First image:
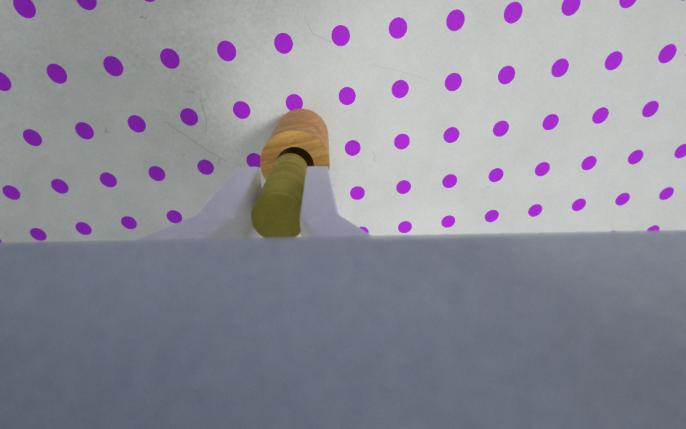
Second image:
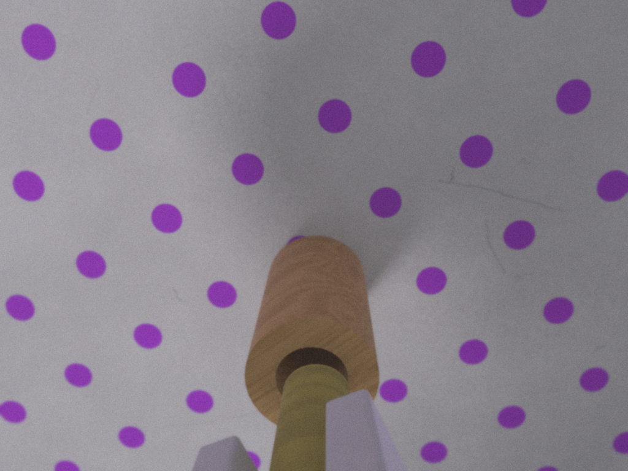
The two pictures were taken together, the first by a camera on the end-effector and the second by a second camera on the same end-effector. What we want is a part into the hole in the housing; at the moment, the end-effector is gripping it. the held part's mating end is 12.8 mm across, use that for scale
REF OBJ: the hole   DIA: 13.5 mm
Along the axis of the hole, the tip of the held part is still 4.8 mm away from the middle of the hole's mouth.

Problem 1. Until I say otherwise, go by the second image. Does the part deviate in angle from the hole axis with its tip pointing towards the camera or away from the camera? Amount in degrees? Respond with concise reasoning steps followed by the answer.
If it were straight, the part would be seen about 36° from end-on
It's seen about 36° from end-on
Its rear end leans 36 - 36 = 0°
=> 0°
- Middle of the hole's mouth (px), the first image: (295, 165)
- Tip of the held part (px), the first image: (291, 169)
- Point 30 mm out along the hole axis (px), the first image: (286, 200)
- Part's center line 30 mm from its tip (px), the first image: (281, 207)
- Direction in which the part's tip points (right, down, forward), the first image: [-0.05, -0.46, 0.89]
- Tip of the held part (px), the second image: (316, 392)
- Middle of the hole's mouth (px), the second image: (311, 378)
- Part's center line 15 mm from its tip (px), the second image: (314, 452)
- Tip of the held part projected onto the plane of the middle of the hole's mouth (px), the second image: (316, 377)
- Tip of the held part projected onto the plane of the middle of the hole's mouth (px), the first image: (292, 165)
